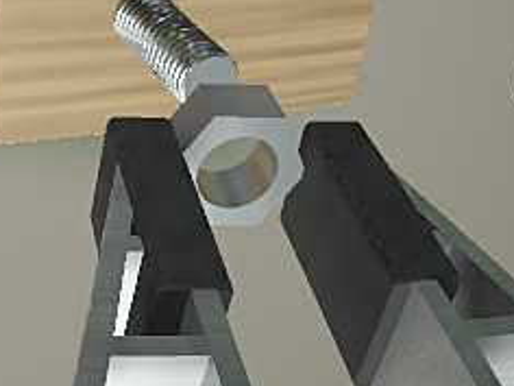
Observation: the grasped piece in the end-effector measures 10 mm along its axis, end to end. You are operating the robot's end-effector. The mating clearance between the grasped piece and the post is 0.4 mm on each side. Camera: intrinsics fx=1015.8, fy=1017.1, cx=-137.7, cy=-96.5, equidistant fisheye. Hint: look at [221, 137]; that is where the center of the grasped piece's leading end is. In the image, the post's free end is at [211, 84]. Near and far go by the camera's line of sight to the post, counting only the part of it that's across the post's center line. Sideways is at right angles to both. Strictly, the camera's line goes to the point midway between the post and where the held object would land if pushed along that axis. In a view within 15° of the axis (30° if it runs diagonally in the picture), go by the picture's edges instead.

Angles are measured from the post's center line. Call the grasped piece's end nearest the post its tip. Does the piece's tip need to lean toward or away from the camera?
It needs to lean toward the camera.
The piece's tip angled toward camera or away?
away
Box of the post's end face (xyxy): [181, 54, 239, 113]
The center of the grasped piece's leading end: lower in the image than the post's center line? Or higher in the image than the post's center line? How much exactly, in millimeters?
Lower, 4.8 mm
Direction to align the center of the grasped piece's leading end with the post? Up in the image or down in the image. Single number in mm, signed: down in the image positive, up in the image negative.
-4.8
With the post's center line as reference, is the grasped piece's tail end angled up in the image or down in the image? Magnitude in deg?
Down, 10 degrees
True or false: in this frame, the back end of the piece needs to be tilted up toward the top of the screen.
True
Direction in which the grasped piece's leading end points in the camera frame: [0.07, -0.32, 0.94]
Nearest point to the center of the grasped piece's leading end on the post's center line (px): [261, 134]
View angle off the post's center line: 42 degrees
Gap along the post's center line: 17.3 mm
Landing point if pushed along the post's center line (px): [173, 86]
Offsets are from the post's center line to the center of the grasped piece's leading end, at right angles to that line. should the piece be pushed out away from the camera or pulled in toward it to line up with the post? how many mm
pushed out away from the camera, 5.9 mm
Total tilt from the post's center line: 14 degrees
